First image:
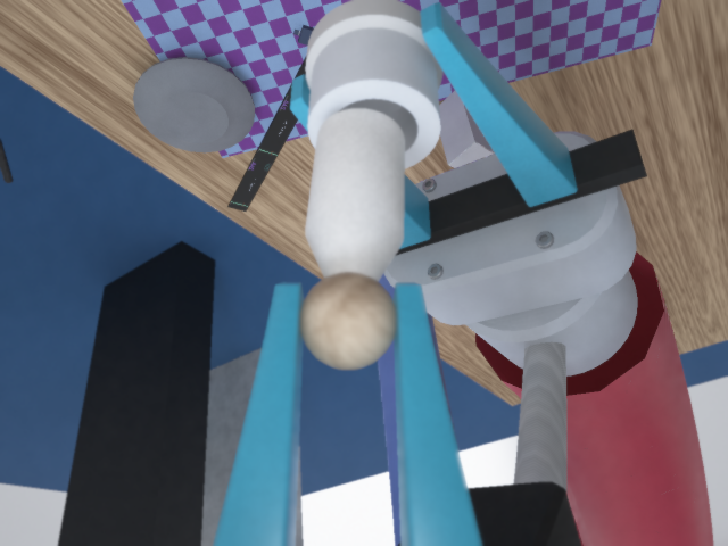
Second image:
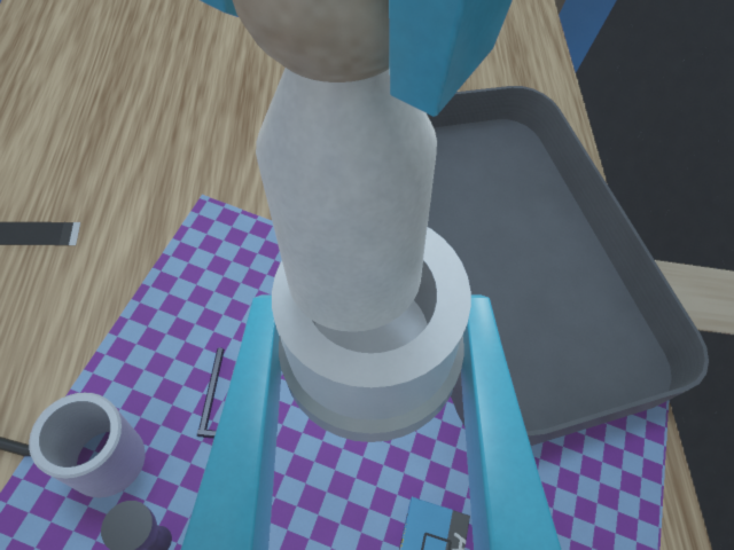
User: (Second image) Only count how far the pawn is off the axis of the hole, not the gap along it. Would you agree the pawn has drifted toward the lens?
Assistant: No

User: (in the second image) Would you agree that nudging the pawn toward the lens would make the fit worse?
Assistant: No

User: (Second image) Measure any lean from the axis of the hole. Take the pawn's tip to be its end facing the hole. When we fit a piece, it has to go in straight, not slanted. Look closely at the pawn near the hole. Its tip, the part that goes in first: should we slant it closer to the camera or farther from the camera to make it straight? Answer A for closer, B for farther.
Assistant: B

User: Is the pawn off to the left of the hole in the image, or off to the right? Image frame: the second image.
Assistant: It's off to the left.

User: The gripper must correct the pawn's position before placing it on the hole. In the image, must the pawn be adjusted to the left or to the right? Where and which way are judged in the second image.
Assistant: To the right

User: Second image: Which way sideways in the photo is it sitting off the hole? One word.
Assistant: left
